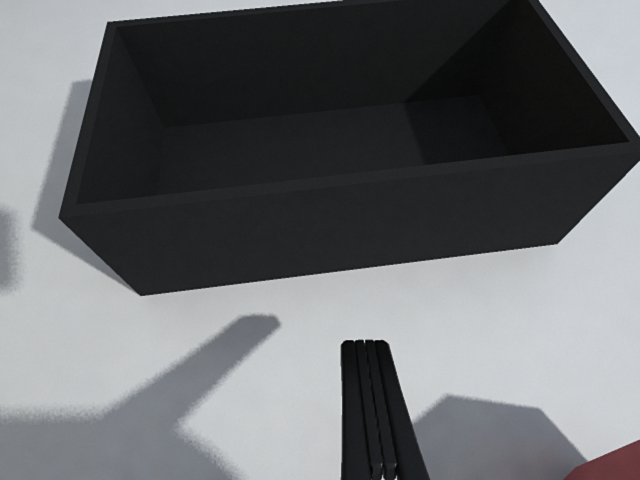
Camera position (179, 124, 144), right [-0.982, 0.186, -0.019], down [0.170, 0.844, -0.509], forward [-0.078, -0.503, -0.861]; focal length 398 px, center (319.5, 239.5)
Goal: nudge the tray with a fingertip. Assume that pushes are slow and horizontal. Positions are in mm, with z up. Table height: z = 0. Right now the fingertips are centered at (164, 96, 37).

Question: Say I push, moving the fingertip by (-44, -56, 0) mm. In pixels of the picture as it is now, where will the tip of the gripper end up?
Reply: (449, 164)

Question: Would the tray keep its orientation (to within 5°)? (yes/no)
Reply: no

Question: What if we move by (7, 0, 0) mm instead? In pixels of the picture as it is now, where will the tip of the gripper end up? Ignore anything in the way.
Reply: (338, 350)
